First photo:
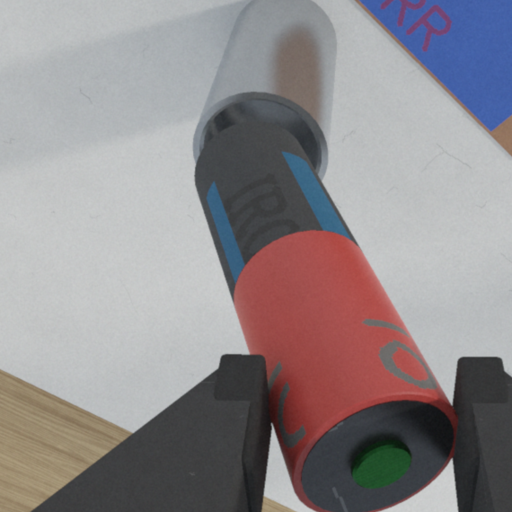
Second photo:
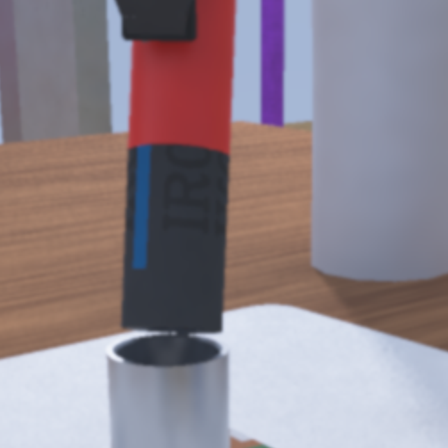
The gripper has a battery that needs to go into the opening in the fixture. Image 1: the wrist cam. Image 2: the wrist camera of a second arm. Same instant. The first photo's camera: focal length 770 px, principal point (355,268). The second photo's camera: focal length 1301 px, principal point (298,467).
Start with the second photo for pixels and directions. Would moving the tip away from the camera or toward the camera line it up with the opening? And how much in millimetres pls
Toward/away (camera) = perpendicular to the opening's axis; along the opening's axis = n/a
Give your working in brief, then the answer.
The second photo: tip at (171,331), opening at (167,348)
The first photo: tip at (251,172), opening at (260,154)
Let g be the gap along the axis, d the offset away from the second photo's camera, and s the offset to the right in the second photo
s ≈ 0.9 mm
In the second photo it looks 3.6 mm out along the axis: 0.96 g + 0.28 d = 3.6
In the first photo it looks -1.1 mm across the axis (right is positive): 0.87 d + 0.49 s = -1.1
Solving: g = 4.3 mm, d = -1.8 mm
Final answer: away, 1.8 mm

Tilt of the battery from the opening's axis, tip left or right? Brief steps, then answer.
Tip at (171,331)
50 mm back along its center line: (181,87)
If it were straight, that would be at (165,81)
The difference has a component of 17.1 px right
At about 5.05 px/mm, that's 17.1 / 5.05 = 3.4 mm
Its tail end leans asin(3.4 / 50) = 4° that way, so its tip points left
Final answer: left

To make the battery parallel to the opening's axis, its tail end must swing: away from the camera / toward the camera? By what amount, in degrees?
toward, 19°

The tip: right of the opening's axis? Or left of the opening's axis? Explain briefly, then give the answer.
Tip at (171,331), opening at (167,348)
Gap along the axis ≈ 4.3 mm
Pushed straight in, it lands at (172,351)
Its miss has a component of 4.5 px right
Scale that way ≈ 4.81 px/mm
Offset = 4.5 / 4.81 = 0.9 mm
Final answer: right
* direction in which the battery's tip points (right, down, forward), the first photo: [-0.32, -0.57, 0.76]
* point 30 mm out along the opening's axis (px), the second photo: (163,205)
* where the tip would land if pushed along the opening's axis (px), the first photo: (253,160)

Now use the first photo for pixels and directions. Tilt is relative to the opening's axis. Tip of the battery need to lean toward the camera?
Yes

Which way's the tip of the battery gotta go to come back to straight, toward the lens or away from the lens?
Toward
